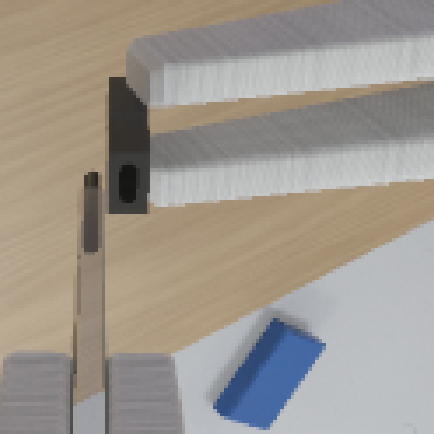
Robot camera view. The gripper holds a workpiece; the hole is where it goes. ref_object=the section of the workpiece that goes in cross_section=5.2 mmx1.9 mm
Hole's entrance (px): (128, 183)
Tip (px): (92, 189)
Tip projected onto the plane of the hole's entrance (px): (92, 175)
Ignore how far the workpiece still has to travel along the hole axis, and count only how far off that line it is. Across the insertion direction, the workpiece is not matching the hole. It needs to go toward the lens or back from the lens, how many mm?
Back from the lens, 1.1 mm.
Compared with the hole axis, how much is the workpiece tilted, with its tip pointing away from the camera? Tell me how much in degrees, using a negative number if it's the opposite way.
4
